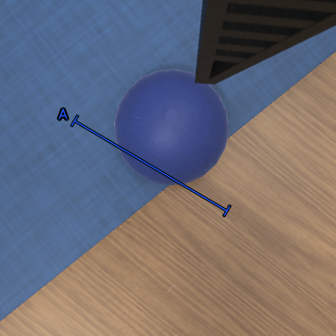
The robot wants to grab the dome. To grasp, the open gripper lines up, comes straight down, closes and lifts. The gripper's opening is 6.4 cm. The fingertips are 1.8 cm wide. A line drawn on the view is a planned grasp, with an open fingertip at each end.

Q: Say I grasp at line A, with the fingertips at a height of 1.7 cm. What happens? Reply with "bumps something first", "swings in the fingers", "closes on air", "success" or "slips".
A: slips
